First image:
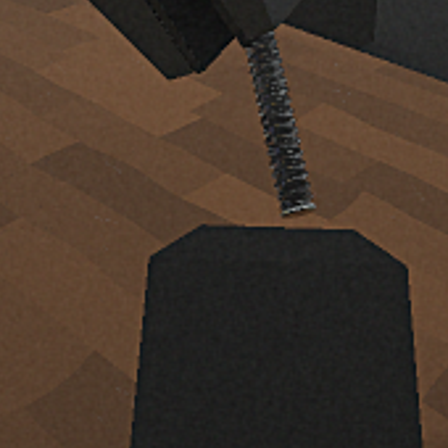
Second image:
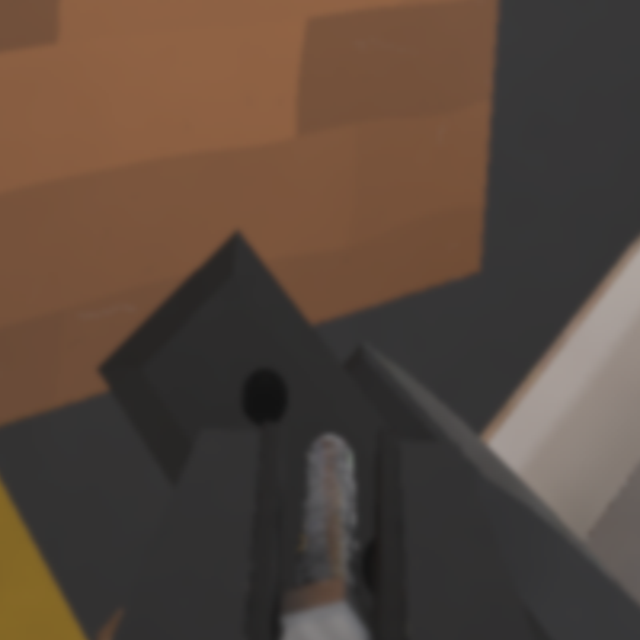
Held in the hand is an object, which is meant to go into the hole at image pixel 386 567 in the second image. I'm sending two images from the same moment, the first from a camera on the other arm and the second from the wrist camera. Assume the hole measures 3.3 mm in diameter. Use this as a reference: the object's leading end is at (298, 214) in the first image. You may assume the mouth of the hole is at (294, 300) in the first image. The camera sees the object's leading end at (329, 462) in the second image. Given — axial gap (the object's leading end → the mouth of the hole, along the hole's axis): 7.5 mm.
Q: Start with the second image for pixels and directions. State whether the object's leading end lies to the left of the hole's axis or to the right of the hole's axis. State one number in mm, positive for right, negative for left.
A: -3.9

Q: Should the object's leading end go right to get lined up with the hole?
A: yes

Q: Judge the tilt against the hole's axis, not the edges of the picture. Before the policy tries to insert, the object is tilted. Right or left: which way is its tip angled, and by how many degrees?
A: Right, 3 degrees

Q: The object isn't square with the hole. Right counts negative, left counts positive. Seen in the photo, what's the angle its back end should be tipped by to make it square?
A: -3°

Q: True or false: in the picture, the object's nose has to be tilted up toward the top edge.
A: False

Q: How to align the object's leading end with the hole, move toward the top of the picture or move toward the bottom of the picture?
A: down

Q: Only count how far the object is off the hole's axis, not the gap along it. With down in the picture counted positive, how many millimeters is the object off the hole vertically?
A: -5.0 mm

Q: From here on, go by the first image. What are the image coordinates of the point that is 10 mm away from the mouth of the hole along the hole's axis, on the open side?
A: (293, 146)

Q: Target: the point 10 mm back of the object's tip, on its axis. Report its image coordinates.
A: (269, 82)

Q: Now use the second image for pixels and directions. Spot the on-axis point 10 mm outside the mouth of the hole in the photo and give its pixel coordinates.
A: (401, 572)

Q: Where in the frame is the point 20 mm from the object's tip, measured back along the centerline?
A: (326, 606)

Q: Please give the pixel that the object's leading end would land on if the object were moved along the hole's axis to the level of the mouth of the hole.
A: (324, 467)

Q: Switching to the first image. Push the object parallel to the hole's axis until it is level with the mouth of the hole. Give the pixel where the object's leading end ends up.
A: (299, 327)
